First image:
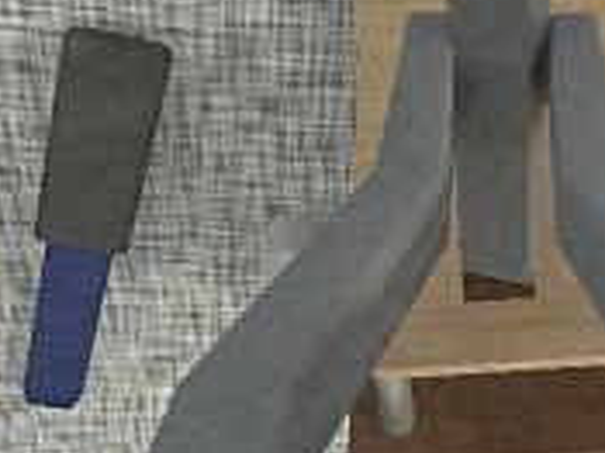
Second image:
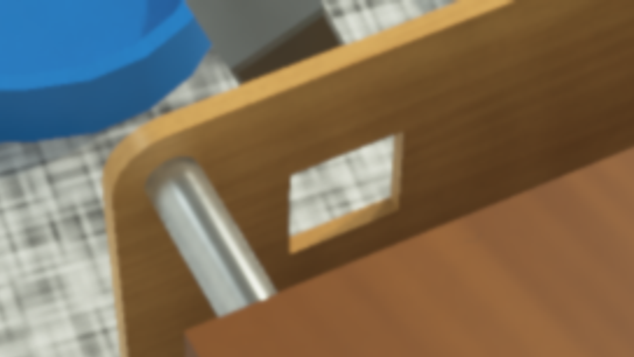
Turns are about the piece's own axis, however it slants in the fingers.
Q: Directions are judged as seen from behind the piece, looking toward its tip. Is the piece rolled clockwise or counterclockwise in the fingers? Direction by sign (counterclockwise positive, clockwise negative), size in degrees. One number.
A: -16

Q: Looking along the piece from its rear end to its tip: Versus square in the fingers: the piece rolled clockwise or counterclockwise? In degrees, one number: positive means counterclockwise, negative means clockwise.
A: -16

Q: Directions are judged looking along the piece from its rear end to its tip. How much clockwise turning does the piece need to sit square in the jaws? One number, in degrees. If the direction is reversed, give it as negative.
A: -16
